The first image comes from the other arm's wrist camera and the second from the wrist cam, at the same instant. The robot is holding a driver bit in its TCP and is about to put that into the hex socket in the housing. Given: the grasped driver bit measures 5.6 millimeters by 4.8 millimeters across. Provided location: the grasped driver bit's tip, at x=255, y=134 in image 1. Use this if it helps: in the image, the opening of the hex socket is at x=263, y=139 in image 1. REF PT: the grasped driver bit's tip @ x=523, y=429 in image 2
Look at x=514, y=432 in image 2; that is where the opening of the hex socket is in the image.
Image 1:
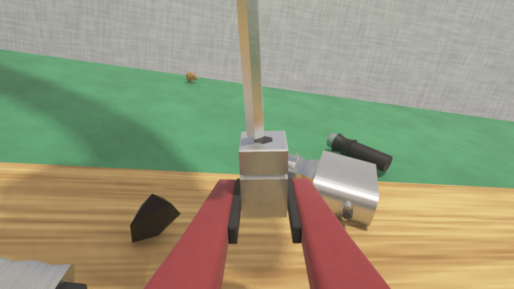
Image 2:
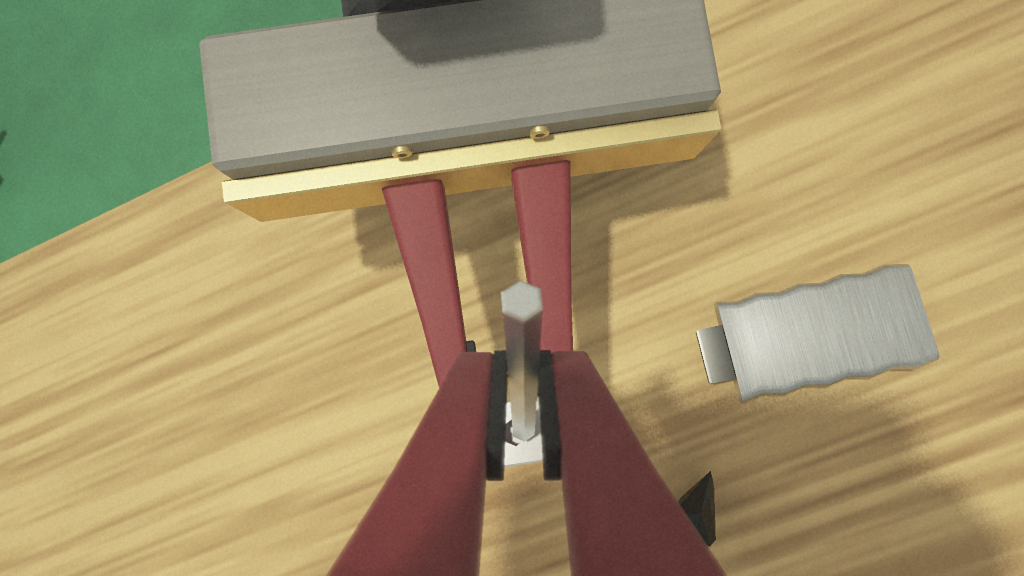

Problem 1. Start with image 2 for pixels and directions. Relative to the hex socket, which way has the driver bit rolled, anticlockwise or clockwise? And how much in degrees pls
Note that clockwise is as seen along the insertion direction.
clockwise, 3°
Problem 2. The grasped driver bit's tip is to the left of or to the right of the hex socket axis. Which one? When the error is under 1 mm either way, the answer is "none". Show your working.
Leading end at x=523, y=429, hex socket at x=514, y=432
Gap along the axis ≈ 1.7 mm
Pushed straight in, it lands at x=523, y=430
Its miss has a component of 9.2 px to the right
Scale that way ≈ 4.34 px/mm
Offset = 9.2 / 4.34 = 2.1 mm
Answer: right
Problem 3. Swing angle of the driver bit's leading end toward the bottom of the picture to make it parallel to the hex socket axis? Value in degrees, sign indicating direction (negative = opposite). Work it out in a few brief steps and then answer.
Leading end at x=523, y=429
50 mm back along its center line: x=522, y=364
If it were straight, that would be at x=524, y=428
The difference has a component of 63.4 px toward the top of the picture
At about 6.46 px/mm, that's 63.4 / 6.46 = 9.8 mm
Its tail end leans asin(9.8 / 50) = 11° that way, so its leading end points toward the bottom of the picture
Answer: -11
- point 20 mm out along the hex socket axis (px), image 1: x=262, y=71
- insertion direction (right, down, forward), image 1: [0.02, 0.91, 0.41]
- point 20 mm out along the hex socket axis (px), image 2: x=513, y=432
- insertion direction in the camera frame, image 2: [0.01, 0.22, 0.98]
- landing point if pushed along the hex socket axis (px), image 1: x=255, y=140
